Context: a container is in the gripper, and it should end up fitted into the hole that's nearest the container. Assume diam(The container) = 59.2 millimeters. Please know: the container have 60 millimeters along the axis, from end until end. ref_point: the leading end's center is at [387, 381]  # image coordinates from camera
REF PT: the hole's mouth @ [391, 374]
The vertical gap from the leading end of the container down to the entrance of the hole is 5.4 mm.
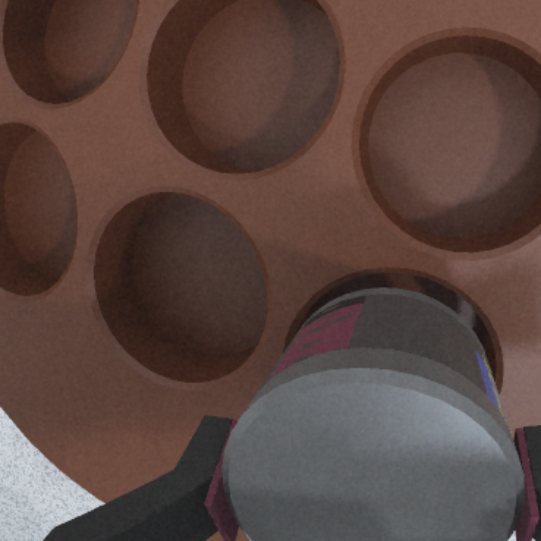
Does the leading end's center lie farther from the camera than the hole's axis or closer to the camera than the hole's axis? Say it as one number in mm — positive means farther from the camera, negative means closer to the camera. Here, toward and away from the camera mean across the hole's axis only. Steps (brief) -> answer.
Leading end at [387, 381], hole at [391, 374]
Gap along the axis ≈ 5.4 mm
Pushed straight in, it lands at [388, 374]
Its miss has a component of 0.6 px farther from the camera
Scale that way ≈ 2.97 px/mm
Offset = 0.6 / 2.97 = 0.2 mm
Answer: 0.2
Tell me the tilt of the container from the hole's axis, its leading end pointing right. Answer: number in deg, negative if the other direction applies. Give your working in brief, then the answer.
Leading end at [387, 381]
50 mm back along its center line: [373, 478]
If it were straight, that would be at [373, 476]
The difference has a component of 0.4 px right
At about 4.9 px/mm, that's 0.4 / 4.9 = 0.1 mm
Its back end leans asin(0.1 / 50) = 0° that way
Answer: 0
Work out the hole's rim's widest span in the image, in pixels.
209 px
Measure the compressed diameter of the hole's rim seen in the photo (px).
185 px
